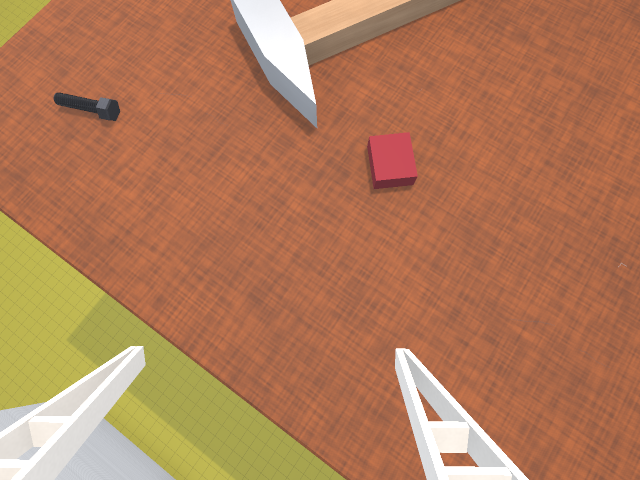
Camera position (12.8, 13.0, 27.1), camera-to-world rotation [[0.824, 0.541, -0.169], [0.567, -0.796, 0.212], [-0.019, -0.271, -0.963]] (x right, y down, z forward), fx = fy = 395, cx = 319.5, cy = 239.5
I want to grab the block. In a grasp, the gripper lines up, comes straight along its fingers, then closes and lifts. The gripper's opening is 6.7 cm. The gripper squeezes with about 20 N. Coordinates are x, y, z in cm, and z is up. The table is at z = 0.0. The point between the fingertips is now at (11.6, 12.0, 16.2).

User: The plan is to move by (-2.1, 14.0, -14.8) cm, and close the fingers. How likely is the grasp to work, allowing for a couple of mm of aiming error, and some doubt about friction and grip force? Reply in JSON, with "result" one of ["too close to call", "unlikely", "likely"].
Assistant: {"result": "too close to call"}
